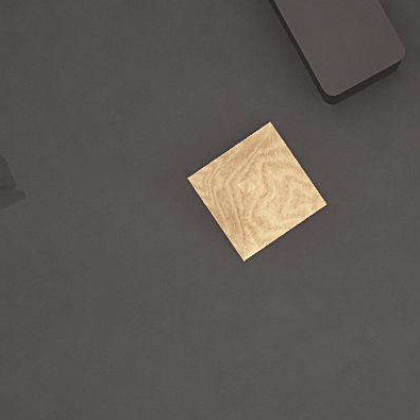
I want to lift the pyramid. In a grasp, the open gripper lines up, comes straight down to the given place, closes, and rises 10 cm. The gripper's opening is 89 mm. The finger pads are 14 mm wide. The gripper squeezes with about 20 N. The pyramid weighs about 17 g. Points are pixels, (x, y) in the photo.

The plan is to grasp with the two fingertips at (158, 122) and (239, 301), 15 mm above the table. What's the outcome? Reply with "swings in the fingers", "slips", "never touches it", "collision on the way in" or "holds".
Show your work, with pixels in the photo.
Way in: clear.
Between the pads: nothing. They close 3 mm to the side of it.
Answer: never touches it
